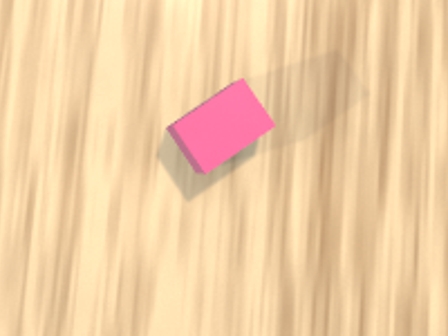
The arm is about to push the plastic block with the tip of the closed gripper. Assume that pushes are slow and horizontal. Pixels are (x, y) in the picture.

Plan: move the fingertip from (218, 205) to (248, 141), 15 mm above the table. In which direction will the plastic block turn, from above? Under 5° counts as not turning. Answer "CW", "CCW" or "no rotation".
CCW
